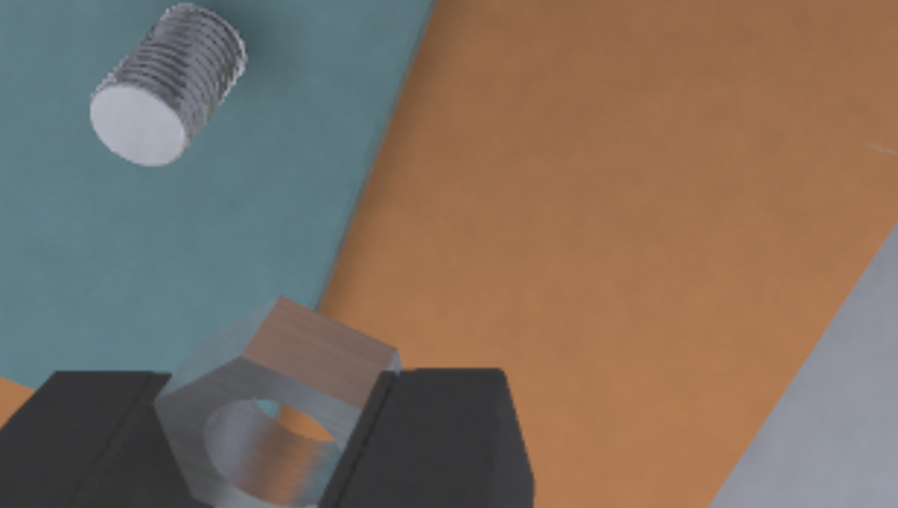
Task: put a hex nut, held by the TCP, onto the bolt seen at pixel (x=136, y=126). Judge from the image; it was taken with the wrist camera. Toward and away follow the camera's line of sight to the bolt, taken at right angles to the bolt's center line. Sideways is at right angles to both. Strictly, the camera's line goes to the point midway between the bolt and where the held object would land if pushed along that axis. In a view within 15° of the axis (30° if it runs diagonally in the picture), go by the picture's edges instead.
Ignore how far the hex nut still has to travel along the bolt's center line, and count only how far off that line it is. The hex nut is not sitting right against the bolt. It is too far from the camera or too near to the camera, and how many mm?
Too near to the camera, by 19.8 mm.

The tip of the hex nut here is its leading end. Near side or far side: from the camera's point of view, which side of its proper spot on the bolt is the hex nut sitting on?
Near side

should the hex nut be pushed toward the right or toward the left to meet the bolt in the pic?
toward the left
